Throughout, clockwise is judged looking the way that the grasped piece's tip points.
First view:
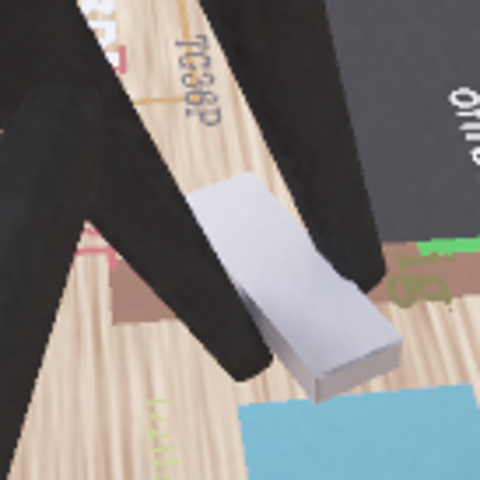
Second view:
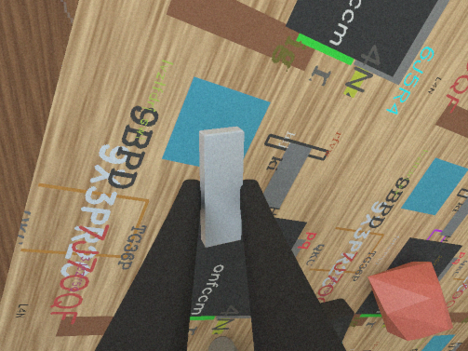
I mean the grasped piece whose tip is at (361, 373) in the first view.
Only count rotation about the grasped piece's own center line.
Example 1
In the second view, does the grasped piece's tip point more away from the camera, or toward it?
Away
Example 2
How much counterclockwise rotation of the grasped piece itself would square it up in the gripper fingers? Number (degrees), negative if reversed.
-20
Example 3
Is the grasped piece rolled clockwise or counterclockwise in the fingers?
Counterclockwise
